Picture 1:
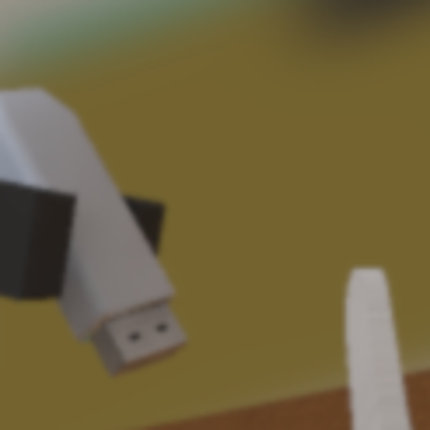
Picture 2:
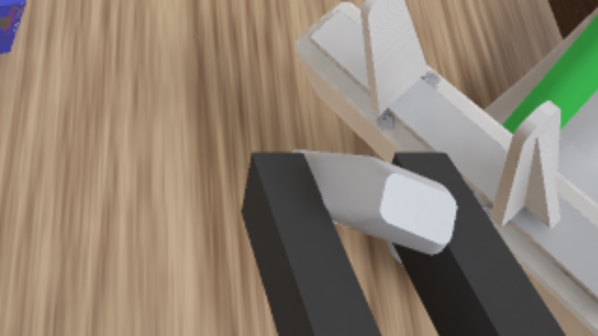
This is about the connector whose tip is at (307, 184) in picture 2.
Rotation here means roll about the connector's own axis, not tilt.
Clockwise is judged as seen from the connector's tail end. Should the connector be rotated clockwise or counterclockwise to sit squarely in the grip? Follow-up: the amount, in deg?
counterclockwise, 22°
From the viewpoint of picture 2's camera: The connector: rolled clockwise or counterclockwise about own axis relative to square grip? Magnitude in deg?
clockwise, 22°
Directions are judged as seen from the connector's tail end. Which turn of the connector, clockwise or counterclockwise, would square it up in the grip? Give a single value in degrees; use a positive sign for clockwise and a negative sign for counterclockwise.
-22
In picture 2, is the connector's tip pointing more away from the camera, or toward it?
away
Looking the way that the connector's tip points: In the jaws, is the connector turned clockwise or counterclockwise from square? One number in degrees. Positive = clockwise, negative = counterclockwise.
22
